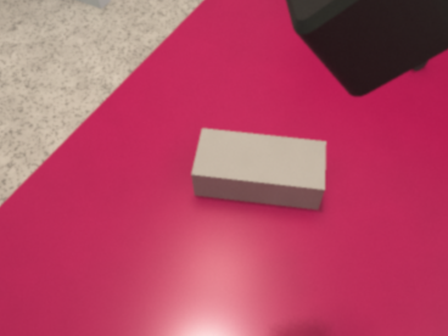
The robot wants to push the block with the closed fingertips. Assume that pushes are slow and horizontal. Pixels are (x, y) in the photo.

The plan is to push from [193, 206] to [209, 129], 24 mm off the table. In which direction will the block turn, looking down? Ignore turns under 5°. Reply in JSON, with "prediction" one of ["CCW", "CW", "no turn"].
{"prediction": "CW"}

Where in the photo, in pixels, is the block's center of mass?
[259, 168]

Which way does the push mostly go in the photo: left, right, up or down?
up
